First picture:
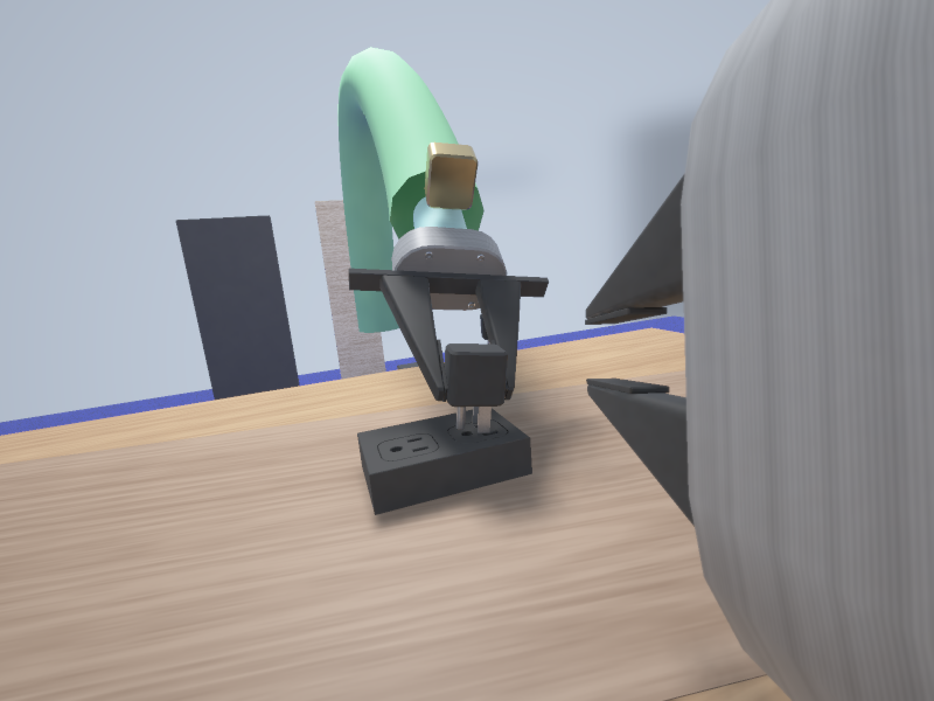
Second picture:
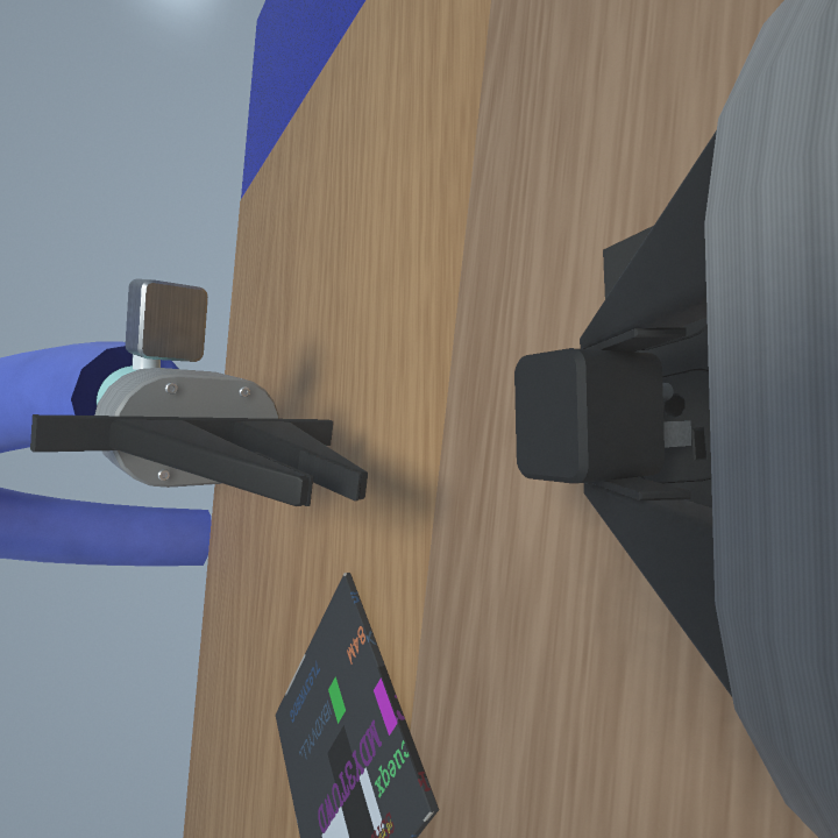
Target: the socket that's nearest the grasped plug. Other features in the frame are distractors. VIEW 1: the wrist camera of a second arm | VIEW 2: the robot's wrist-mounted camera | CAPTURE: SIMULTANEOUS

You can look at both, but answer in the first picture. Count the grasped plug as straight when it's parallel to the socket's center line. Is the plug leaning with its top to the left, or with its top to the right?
Top to the right

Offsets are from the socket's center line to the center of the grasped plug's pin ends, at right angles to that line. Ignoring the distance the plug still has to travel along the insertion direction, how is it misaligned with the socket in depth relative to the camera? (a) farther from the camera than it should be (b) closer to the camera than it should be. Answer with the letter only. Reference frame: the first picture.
b

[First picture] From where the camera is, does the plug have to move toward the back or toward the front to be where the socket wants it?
back

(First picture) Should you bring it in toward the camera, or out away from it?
Out away from it

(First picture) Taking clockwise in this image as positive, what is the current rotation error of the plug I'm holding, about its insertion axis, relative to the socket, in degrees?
+8°

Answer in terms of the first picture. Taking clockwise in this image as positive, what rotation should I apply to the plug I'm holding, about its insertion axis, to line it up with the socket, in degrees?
-8°

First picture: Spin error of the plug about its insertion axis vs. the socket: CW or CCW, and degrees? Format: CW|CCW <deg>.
CW 8

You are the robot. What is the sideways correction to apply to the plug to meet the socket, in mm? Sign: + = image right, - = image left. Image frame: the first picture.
+3.1 mm

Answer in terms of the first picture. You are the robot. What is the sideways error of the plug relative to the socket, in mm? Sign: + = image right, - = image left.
-3.1 mm
